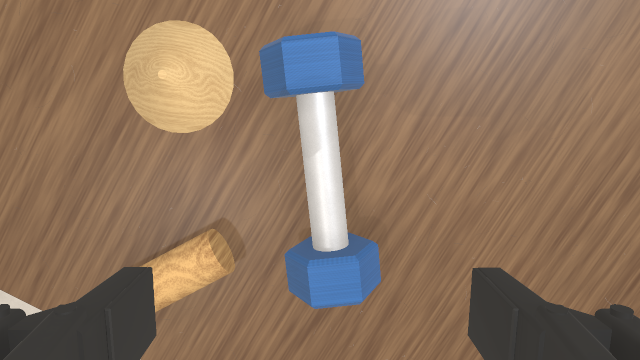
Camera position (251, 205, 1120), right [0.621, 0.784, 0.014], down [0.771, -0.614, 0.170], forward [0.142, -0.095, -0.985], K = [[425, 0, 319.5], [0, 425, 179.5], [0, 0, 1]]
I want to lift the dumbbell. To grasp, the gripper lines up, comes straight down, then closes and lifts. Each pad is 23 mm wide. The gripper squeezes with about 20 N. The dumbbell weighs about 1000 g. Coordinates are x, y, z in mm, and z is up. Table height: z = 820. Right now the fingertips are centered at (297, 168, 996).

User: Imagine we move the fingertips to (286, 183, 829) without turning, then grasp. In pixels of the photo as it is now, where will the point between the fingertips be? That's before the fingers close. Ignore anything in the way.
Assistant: (321, 167)

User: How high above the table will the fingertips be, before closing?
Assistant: 9 mm

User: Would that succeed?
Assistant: Yes
